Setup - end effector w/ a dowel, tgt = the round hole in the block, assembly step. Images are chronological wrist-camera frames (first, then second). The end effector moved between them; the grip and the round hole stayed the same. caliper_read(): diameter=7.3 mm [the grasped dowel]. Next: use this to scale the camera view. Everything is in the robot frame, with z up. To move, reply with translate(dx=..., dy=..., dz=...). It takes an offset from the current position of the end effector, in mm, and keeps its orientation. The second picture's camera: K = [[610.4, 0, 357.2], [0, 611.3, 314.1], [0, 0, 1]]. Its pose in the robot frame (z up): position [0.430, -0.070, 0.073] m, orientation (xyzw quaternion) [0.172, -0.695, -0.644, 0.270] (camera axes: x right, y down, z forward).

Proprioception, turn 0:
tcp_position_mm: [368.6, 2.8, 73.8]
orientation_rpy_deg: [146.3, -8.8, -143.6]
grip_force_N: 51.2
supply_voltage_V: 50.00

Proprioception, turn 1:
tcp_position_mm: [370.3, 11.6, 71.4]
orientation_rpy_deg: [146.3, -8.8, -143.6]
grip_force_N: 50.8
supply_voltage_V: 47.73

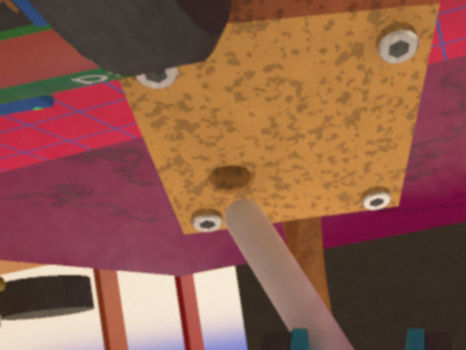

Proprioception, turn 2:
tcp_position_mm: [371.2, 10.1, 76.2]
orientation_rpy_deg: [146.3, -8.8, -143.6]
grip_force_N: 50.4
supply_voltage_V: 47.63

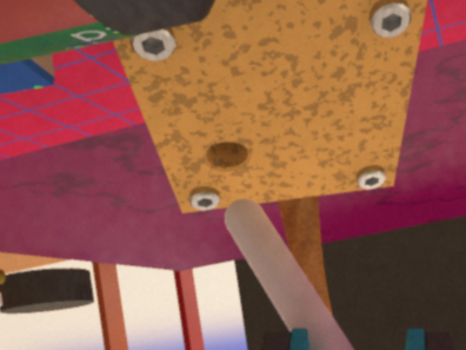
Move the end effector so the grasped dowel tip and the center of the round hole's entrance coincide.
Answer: translate(dx=0.4, dy=-0.2, dz=-9.0)

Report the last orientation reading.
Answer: [146.3, -8.8, -143.6]

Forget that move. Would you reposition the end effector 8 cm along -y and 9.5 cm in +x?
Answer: translate(dx=95.0, dy=-80.0, dz=0.0)

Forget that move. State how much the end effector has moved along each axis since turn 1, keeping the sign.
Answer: [0.9, -1.5, 4.8]
